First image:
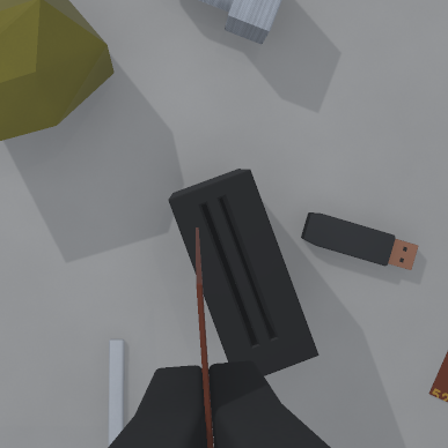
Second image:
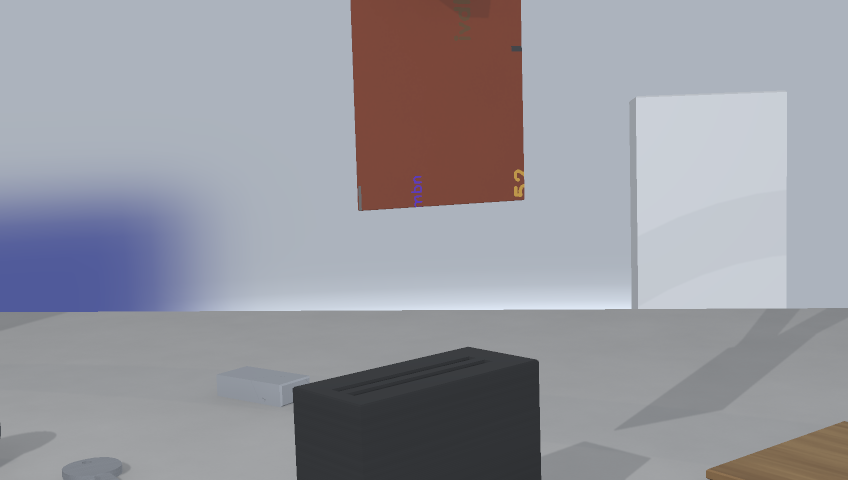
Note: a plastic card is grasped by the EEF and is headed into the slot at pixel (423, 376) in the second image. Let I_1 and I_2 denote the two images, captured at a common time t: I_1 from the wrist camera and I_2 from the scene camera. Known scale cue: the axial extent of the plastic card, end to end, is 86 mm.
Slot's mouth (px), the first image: [229, 275]
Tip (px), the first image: [203, 321]
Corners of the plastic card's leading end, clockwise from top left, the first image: [195, 232], [198, 231], [211, 411], [208, 411]
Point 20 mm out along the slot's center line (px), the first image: [233, 285]
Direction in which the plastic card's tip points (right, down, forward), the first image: [-0.03, 0.00, 1.00]
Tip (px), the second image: [444, 205]
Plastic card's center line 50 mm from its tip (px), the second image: [439, 30]
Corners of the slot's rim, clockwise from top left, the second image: [350, 393], [484, 360], [489, 361], [355, 394]
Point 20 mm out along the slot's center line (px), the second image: [421, 311]
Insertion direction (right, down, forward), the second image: [0.03, 0.99, 0.10]
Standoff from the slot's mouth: 53 mm
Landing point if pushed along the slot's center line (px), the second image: [450, 382]
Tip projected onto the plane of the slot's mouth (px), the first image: [200, 286]

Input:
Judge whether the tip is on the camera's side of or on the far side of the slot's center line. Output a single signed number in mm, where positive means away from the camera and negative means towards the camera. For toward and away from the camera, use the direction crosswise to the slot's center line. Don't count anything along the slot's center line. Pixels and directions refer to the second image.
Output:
-8

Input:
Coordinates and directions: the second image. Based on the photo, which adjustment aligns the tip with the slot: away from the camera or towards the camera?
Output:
Away

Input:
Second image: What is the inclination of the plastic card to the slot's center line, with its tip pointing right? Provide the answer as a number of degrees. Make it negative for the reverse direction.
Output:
0

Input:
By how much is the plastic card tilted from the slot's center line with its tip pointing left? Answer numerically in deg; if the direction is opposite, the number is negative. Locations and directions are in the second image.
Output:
0

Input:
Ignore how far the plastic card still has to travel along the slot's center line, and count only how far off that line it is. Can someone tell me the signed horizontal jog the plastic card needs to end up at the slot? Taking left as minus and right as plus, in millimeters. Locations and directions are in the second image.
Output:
-8 mm

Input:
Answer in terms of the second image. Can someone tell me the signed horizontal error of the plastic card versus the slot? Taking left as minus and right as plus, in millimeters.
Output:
+8 mm

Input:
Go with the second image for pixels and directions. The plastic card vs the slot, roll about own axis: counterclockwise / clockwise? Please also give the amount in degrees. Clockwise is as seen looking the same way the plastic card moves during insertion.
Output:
Clockwise, 16°
